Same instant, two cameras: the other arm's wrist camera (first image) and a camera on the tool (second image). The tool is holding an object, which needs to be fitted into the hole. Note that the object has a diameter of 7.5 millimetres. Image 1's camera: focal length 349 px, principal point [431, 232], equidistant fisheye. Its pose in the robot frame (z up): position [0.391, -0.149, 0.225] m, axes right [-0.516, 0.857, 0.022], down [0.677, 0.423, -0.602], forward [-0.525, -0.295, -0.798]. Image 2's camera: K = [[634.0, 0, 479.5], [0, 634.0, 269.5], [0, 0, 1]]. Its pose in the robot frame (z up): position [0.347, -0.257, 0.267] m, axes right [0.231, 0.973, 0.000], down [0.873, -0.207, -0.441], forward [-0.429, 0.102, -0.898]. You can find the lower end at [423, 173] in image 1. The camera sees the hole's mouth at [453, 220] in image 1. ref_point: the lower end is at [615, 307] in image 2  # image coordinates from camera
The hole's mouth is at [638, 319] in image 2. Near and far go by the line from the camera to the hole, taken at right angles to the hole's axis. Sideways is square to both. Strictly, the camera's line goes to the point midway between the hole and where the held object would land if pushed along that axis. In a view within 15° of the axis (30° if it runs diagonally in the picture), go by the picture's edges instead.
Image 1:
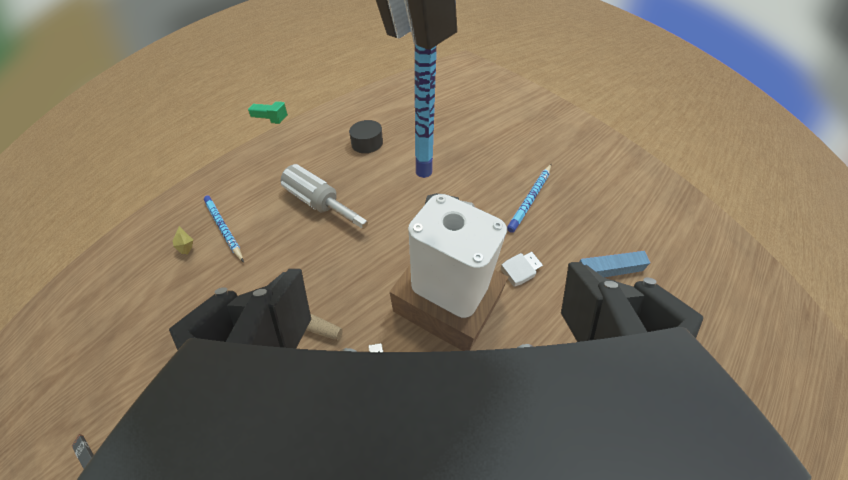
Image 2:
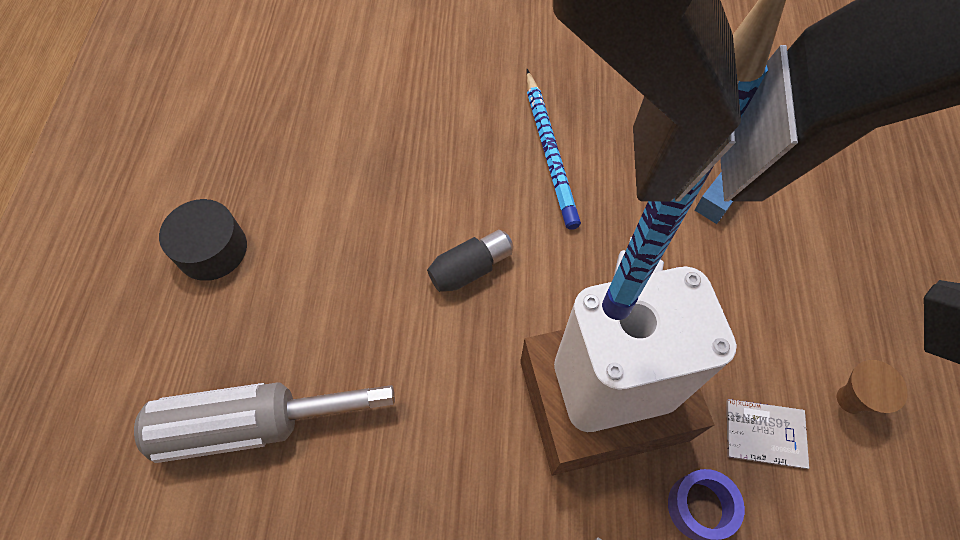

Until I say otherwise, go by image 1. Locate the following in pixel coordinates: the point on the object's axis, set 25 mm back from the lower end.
[424, 128]
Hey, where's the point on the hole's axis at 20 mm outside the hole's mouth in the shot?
[456, 193]
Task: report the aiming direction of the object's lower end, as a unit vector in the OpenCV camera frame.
[-0.02, 0.60, 0.80]
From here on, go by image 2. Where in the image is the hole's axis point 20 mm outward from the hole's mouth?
[655, 292]
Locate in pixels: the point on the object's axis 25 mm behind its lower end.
[638, 264]
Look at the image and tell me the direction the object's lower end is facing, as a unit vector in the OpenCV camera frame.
[0.00, 0.44, 0.90]
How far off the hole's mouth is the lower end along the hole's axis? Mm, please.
29.0 mm
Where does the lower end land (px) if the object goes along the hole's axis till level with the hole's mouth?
[597, 345]
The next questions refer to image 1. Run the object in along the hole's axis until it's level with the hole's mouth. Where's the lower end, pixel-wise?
[423, 215]
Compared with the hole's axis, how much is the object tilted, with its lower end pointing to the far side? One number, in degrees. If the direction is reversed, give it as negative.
0.2
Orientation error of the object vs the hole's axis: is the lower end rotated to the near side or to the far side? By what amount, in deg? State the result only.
0.2° to the far side
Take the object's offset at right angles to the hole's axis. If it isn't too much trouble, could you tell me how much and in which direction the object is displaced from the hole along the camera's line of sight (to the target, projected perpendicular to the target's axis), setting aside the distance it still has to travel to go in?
2.5 mm away from the camera
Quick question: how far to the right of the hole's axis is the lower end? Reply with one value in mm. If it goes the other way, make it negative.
-15.4
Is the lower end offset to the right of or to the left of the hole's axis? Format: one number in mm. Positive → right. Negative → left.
-15.4
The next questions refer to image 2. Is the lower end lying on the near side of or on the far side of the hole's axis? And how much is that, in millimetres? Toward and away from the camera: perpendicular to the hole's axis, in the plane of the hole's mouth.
14.0 mm to the near side
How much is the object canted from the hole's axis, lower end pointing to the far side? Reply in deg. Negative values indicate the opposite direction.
0.0
